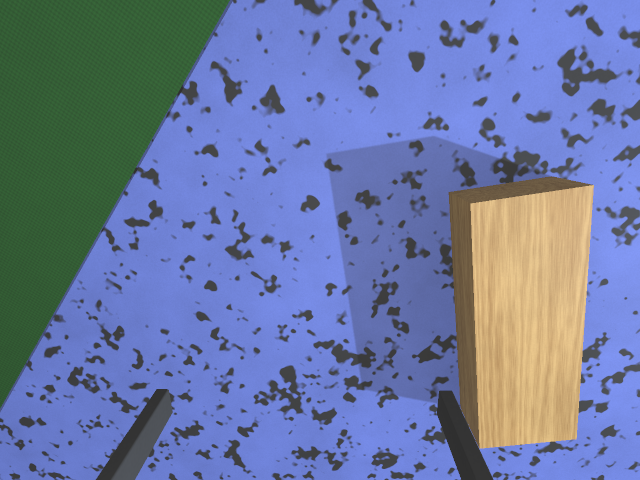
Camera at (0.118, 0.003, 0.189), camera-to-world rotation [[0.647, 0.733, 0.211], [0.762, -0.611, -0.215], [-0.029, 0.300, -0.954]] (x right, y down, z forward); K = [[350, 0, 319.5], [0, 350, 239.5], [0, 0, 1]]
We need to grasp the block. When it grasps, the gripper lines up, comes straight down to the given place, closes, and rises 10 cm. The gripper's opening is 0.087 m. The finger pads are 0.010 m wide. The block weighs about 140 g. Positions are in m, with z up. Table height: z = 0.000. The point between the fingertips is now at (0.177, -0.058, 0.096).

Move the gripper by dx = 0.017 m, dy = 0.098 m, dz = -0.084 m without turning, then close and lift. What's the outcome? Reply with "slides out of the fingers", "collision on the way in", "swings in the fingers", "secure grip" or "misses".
secure grip

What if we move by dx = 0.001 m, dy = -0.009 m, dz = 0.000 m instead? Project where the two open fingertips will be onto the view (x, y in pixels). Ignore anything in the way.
(156, 415) and (417, 417)

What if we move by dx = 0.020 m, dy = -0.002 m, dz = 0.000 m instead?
(209, 440) and (465, 442)
